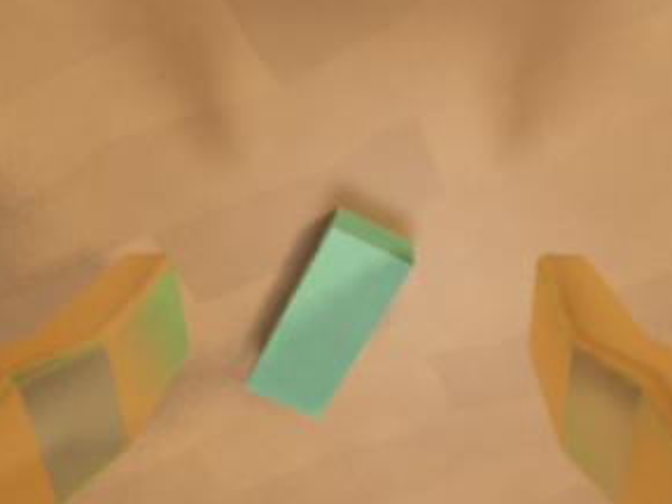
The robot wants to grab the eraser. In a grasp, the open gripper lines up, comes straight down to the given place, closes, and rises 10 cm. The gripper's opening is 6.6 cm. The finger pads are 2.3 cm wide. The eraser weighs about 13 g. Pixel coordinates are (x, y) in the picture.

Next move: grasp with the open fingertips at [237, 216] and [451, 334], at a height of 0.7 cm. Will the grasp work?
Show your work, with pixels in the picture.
Way in: clear.
The fingers overlap it by 0.5 cm from their tips.
Width at the pads: 2.3 cm
Once gripped, the pads press on it head-on.
Weight: about 13 g
Center of mass: [328, 316], 1.5 cm horizontally from the middle of where it's gripped
The pads can hold that.
Answer: Yes
